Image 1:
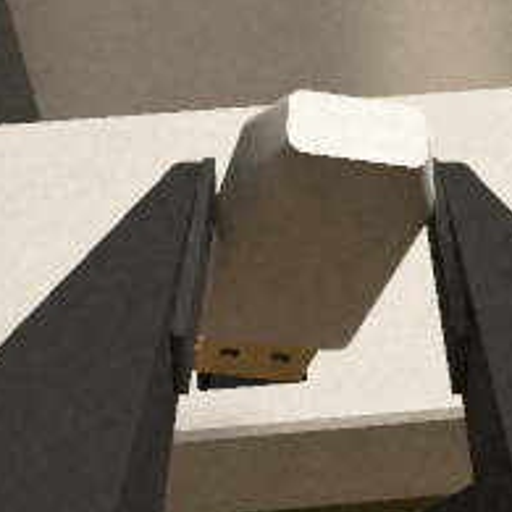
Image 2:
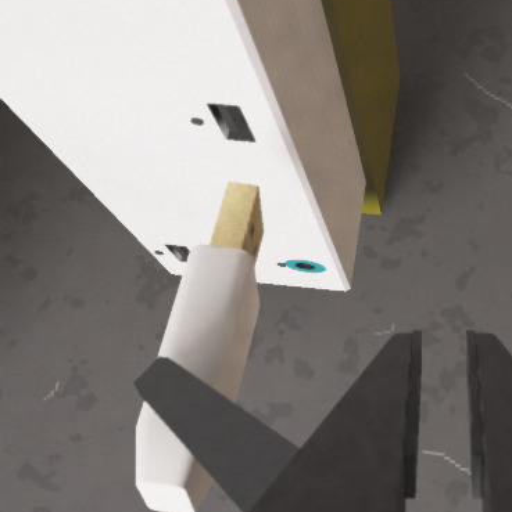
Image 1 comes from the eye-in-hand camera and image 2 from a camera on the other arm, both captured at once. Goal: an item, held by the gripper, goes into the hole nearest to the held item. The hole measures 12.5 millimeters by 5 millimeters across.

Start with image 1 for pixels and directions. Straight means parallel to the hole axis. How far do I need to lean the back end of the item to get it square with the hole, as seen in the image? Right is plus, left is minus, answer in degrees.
-14°

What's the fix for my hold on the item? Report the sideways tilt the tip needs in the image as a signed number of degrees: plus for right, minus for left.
14°

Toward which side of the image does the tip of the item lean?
Left

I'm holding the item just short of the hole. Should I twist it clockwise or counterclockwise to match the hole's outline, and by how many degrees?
Counterclockwise, 5 degrees.

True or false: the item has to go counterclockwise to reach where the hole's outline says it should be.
True.

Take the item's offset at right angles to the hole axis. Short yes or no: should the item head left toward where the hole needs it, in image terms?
No

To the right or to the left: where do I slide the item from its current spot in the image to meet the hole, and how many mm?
To the right, 0.6 mm

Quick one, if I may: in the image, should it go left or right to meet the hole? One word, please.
right

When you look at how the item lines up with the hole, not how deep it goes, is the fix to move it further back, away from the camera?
Yes
